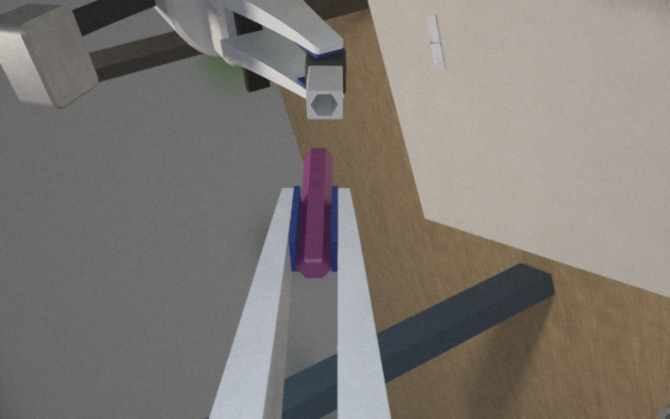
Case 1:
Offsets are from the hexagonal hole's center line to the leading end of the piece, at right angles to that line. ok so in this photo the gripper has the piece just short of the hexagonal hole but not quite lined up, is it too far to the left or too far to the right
too far to the left

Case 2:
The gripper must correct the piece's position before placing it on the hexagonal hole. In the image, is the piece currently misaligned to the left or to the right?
To the left

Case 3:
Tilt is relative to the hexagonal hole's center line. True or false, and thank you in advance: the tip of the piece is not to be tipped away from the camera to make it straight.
False

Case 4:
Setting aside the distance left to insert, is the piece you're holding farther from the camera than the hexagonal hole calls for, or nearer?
Nearer
